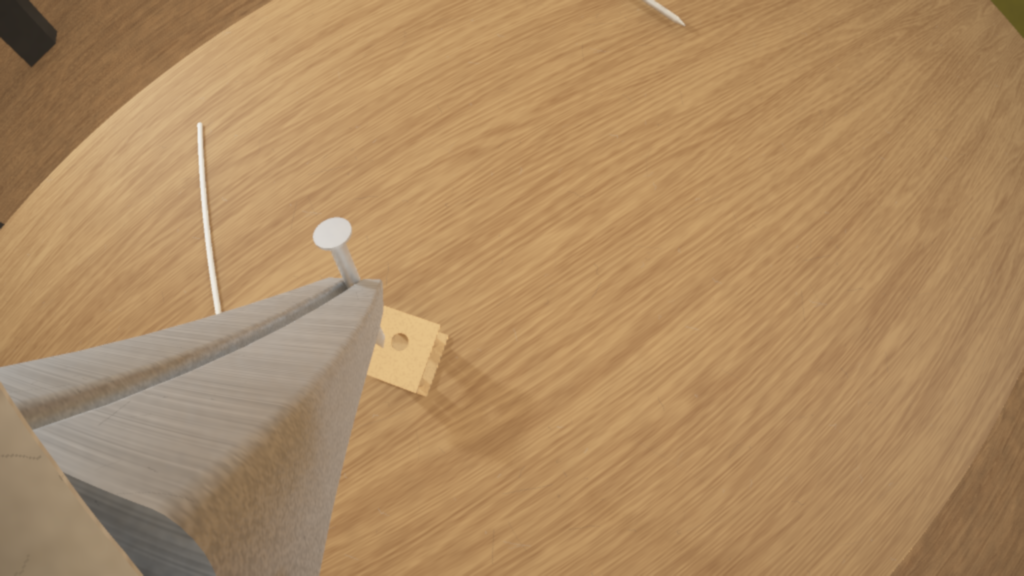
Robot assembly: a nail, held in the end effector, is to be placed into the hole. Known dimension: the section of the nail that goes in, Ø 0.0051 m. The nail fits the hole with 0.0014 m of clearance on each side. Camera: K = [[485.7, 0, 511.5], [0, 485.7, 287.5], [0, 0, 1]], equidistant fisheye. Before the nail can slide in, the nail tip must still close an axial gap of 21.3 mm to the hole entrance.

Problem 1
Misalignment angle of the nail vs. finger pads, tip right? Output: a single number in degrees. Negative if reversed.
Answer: -1
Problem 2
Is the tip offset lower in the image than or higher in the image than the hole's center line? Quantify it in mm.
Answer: Lower, 6.0 mm
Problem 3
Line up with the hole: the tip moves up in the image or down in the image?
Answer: Up
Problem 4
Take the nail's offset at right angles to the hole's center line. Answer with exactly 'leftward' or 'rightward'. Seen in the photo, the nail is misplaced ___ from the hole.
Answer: leftward
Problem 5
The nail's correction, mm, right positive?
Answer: 1.3 mm
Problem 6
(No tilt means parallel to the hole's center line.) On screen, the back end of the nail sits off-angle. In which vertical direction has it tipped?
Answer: Up
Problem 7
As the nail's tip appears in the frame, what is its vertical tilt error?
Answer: Tip tilted down
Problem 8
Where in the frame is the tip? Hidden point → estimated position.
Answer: (382, 347)
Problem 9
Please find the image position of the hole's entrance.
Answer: (399, 341)
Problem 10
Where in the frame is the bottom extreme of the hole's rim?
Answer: (399, 351)
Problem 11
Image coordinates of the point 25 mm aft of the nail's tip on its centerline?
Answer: (367, 314)
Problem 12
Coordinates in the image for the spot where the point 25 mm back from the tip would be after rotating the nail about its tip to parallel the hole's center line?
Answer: (363, 335)
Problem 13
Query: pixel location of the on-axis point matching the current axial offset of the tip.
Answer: (386, 332)
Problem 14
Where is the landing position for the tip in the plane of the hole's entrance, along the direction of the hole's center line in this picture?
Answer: (396, 355)
